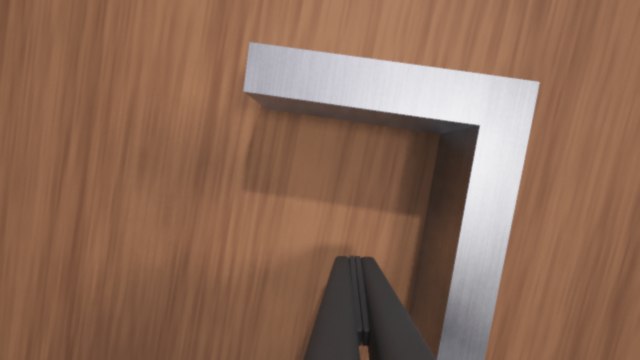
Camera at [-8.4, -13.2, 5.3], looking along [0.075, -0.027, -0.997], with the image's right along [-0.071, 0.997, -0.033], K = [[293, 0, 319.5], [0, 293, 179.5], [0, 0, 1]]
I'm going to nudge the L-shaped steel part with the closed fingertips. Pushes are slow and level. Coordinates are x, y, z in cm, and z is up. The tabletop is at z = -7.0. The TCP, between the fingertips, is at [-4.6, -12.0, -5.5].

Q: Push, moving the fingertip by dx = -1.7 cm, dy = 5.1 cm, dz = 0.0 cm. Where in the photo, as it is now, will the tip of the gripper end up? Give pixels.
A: [496, 229]

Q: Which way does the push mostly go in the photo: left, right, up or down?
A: right

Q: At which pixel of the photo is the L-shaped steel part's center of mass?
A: [417, 164]

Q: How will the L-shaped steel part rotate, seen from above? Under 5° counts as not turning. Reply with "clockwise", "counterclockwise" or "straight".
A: counterclockwise
